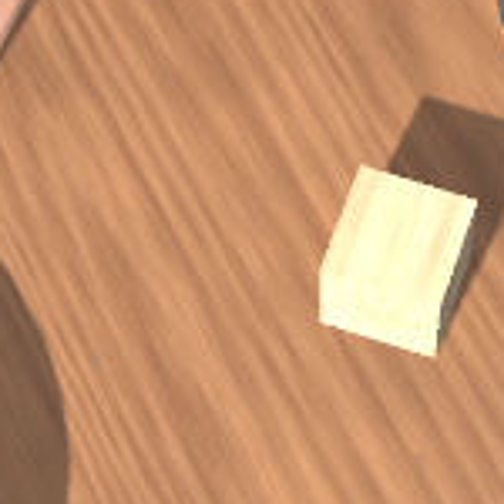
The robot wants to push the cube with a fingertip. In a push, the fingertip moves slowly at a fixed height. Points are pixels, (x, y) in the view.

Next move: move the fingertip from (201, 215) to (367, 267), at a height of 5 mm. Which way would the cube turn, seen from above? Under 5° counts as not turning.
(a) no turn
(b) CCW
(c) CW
a
